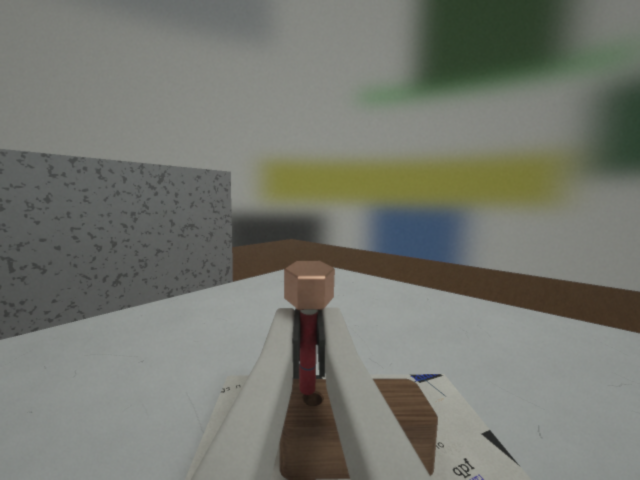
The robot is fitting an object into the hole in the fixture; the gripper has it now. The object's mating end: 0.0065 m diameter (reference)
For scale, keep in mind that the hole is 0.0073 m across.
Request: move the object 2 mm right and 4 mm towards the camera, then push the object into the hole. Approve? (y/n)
No. Tilt the object's upper end 7° away from the camera, pivoting on its bottom. Then make that move, and guide it straight in.
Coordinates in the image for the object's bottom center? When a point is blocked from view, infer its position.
[307, 389]
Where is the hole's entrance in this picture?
[313, 398]
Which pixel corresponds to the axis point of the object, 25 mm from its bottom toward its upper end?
[308, 335]
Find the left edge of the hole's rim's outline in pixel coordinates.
[303, 397]
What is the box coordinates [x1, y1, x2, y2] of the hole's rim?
[303, 391, 322, 404]
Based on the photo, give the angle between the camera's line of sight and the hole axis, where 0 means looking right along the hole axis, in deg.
52
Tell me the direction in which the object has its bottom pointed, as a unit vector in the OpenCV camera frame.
[-0.02, 0.97, 0.24]
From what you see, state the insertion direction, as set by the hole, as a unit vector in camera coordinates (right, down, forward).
[-0.02, 0.99, 0.12]
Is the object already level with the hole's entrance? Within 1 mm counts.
yes
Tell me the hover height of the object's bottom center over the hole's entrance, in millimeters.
0
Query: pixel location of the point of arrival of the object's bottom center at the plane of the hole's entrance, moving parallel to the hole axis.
[307, 390]
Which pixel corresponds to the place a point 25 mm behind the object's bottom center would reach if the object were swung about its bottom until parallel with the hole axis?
[308, 331]
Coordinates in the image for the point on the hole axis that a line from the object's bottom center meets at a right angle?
[313, 396]
